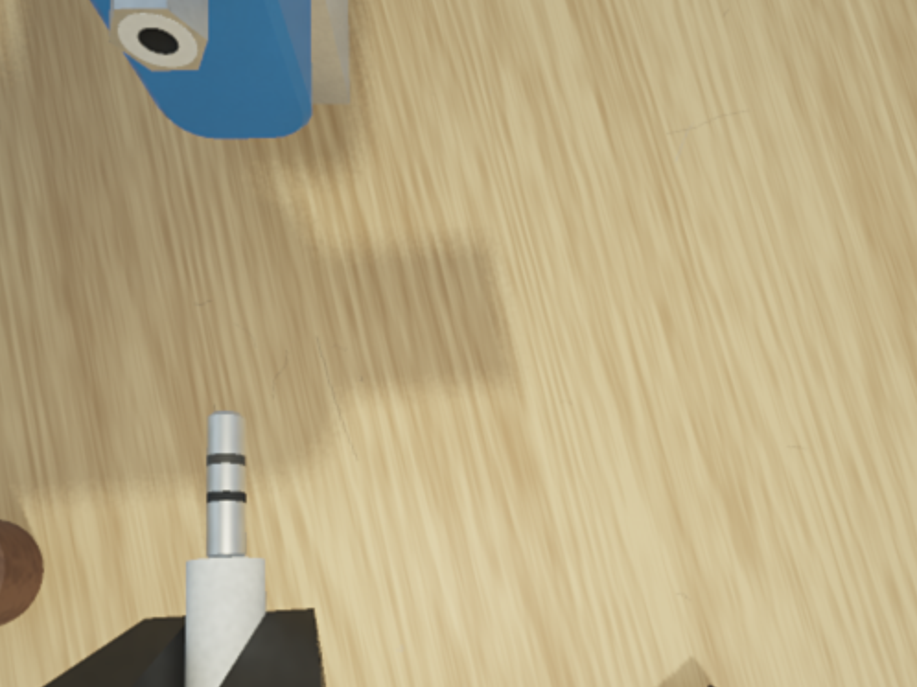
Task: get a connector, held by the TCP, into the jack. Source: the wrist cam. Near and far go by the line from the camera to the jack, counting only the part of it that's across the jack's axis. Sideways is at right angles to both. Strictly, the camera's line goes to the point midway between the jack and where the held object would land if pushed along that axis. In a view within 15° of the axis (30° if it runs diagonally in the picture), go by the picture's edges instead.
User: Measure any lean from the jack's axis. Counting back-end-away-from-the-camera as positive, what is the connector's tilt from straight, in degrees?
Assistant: -2 degrees
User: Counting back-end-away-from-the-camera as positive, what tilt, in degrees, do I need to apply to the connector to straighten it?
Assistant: 2 degrees
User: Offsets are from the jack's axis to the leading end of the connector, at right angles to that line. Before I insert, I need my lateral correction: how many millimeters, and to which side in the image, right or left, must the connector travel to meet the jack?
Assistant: 7 mm, left
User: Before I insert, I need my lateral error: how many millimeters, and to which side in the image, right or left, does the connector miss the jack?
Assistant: 7 mm, right
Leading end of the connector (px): [226, 413]
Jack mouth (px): [158, 41]
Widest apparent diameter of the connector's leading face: 27 px
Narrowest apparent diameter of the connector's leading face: 7 px
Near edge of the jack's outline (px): [157, 27]
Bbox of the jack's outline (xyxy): [137, 26, 179, 54]
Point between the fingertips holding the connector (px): [237, 631]
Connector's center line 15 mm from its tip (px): [226, 571]
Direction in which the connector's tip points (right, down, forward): [-0.06, -0.99, 0.16]
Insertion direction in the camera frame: [-0.04, -0.99, 0.13]
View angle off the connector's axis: 75 deg
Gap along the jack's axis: 39 mm
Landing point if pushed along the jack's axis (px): [228, 42]
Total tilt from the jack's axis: 2 deg
